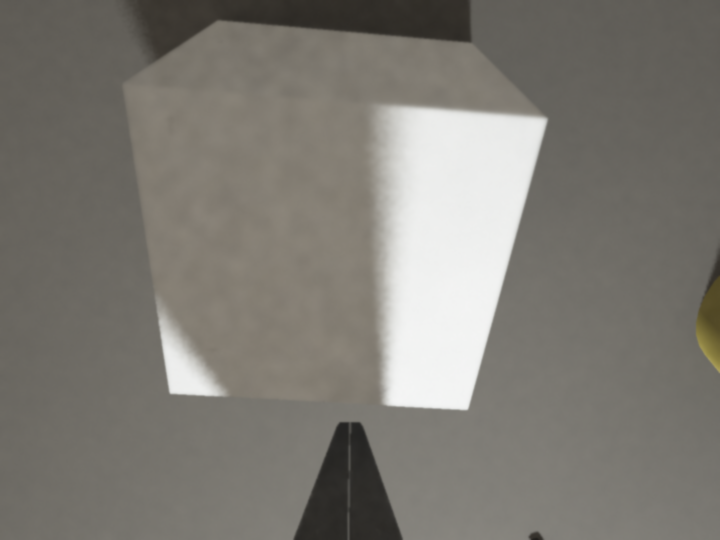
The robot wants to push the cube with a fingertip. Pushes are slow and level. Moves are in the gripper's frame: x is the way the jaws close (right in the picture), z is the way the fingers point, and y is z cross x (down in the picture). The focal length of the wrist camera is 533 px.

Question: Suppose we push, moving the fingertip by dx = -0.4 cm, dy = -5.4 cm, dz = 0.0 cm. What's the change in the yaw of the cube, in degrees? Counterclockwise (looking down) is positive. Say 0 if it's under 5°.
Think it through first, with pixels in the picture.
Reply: The push goes from [349, 428] to [333, 232].
In the picture, it goes mostly up.
The center of mass is at [334, 202]. Projected to the push's height, it's at [332, 221].
The push's line passes through the center of mass.
Pushing up, through the center of mass, slides it with almost no turn.
Answer: 0

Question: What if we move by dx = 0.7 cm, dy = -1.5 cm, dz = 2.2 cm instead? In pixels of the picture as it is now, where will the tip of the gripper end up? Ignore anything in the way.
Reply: [379, 323]

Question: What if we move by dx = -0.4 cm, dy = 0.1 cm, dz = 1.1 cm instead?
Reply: [333, 396]
